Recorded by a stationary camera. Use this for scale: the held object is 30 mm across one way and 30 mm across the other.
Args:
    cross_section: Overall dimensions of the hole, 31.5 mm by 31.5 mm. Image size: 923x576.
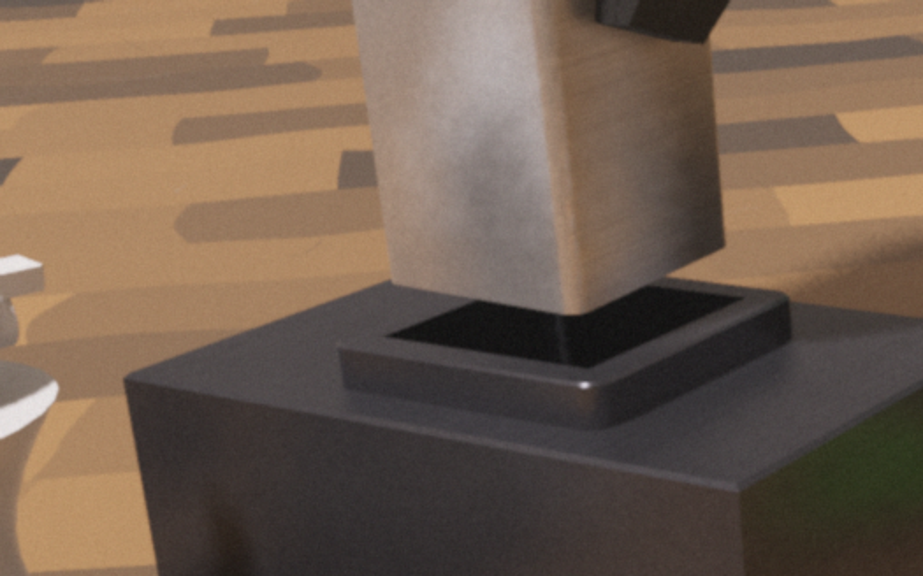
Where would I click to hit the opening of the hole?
[567, 316]
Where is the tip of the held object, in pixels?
[561, 262]
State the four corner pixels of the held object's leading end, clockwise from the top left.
[383, 282], [546, 216], [733, 244], [577, 316]
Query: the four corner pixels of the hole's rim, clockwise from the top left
[382, 336], [549, 272], [746, 297], [588, 369]
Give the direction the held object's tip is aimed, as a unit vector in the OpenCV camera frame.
[0.05, 0.91, 0.42]
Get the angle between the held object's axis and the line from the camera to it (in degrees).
73.1
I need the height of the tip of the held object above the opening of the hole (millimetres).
6.6
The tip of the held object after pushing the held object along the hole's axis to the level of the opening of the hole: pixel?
[566, 315]
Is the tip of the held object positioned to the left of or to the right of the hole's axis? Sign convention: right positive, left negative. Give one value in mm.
-0.1
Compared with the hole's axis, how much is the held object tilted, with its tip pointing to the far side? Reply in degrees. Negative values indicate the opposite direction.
+2.5
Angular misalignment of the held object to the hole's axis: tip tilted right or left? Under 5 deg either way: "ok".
ok
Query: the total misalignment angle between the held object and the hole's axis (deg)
2.6
